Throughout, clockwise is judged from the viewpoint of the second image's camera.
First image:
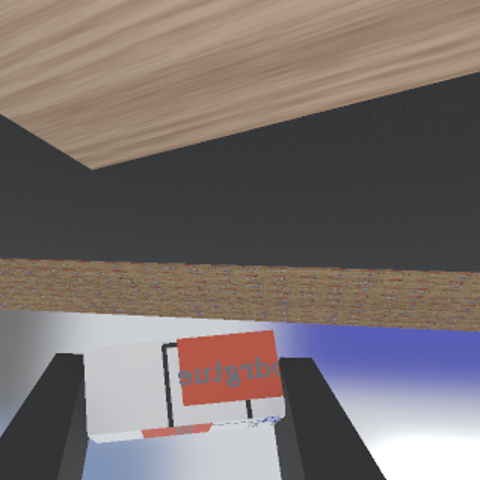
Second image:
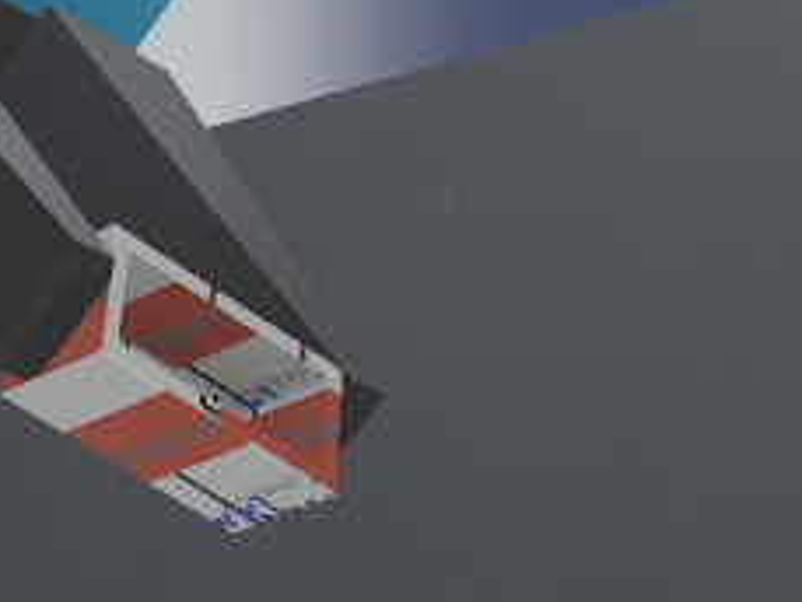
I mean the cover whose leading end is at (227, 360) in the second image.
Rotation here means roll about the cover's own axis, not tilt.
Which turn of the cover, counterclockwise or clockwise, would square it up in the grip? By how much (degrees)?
Counterclockwise, 7°
